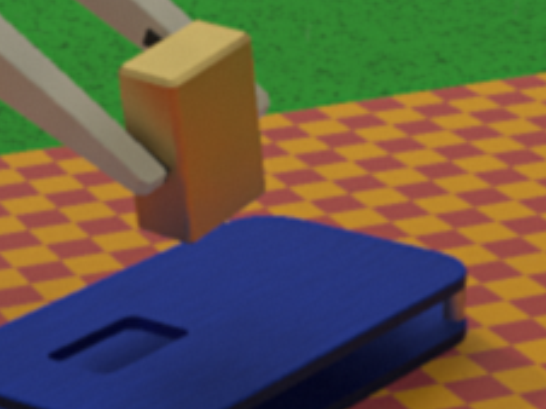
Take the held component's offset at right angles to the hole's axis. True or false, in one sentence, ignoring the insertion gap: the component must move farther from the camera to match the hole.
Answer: False, it must not move farther from the camera.

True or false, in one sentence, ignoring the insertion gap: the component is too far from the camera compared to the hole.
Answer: True, it is too far from the camera.

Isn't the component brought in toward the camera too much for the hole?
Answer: No

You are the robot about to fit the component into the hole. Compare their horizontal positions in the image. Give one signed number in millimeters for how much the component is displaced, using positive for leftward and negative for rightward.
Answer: -17.7 mm

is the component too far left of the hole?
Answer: no

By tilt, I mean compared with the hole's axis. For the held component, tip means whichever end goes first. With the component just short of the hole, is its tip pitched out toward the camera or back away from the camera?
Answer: Back away from the camera

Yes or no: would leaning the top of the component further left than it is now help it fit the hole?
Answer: no
